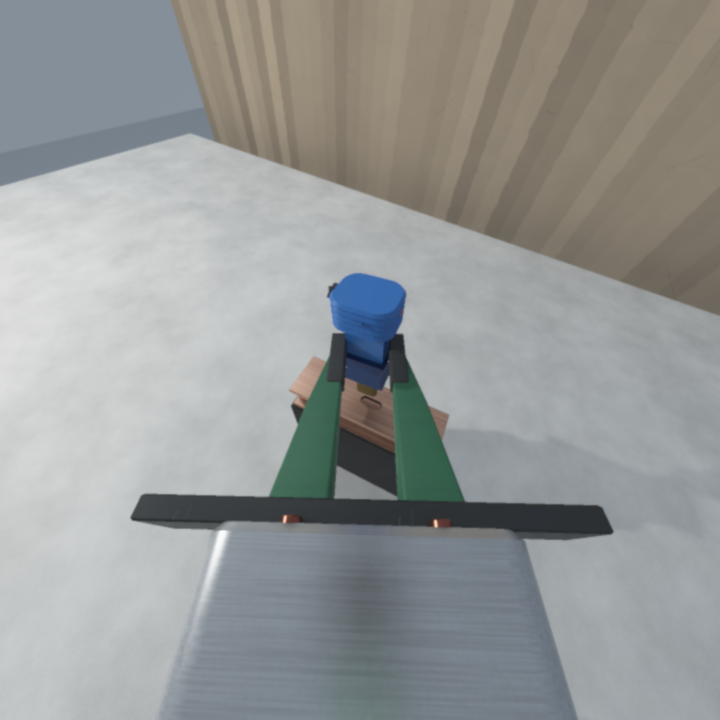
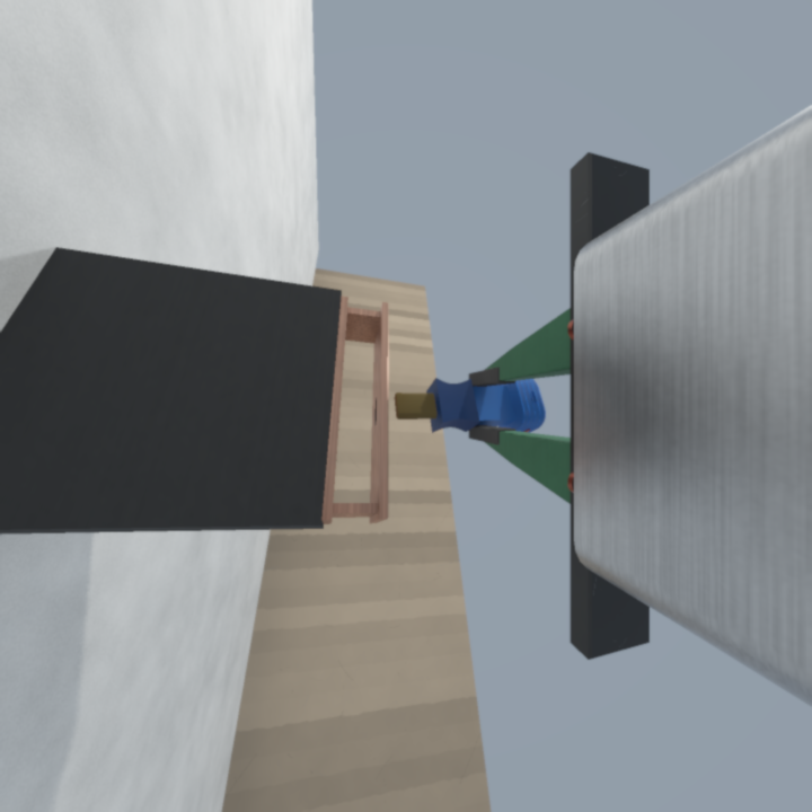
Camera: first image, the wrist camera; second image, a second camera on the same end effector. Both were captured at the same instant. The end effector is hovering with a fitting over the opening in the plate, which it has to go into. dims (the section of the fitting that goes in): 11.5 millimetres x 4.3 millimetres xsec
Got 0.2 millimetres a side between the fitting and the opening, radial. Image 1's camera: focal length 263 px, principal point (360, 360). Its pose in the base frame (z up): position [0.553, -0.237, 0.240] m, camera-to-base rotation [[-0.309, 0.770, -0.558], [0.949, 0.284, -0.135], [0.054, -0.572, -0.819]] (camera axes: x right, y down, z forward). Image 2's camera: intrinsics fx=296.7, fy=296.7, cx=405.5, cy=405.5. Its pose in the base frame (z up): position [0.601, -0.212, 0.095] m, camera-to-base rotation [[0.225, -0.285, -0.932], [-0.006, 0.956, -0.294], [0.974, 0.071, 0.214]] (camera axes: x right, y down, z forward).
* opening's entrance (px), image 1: (371, 402)
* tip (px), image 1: (367, 391)
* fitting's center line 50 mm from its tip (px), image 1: (367, 321)
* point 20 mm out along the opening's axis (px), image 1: (375, 384)
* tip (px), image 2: (396, 405)
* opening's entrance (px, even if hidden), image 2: (382, 411)
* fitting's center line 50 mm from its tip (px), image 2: (503, 405)
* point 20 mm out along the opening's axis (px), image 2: (431, 415)
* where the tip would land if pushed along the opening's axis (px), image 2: (382, 404)
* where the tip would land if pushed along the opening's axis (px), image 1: (366, 396)
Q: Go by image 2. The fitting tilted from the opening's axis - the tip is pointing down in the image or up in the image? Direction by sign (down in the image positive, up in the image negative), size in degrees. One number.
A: 4
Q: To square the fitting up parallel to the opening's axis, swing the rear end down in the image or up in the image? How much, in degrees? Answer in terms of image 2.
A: down, 4°
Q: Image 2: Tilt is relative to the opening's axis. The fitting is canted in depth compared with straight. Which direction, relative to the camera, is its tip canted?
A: Toward the camera
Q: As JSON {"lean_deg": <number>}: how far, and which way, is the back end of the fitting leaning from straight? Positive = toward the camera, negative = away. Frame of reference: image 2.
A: {"lean_deg": -3}
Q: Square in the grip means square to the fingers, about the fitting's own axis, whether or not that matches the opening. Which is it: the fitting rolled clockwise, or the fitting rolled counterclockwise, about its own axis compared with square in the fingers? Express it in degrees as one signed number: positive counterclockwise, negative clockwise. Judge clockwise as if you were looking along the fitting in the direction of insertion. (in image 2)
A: -23
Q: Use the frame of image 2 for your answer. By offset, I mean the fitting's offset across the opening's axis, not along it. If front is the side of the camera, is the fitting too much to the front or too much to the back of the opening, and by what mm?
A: Too much to the back, 3.7 mm.
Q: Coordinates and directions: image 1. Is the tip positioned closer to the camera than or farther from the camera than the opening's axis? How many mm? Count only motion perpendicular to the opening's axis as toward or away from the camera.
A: farther, 3.2 mm
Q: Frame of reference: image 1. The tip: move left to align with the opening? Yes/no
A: no
